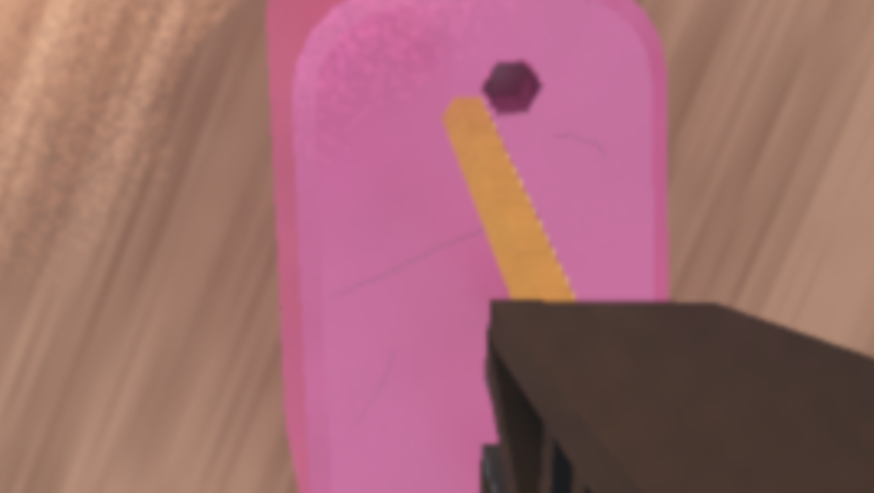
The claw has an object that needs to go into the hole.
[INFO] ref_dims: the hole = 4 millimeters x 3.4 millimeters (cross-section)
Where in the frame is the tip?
[466, 116]

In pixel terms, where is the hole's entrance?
[512, 88]

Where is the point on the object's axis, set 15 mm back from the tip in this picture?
[501, 200]

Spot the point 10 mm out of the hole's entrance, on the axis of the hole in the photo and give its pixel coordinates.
[544, 134]

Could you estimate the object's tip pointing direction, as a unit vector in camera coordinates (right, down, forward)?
[-0.01, -0.21, 0.98]

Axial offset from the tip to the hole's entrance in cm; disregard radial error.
0.72 cm

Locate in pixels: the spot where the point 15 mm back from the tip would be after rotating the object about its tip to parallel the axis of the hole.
[514, 198]

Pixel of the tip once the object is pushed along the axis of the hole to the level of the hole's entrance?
[447, 84]

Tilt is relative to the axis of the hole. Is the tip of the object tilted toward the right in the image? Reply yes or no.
yes

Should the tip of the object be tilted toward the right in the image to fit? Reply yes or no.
no

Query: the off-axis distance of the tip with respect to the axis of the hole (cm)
0.43
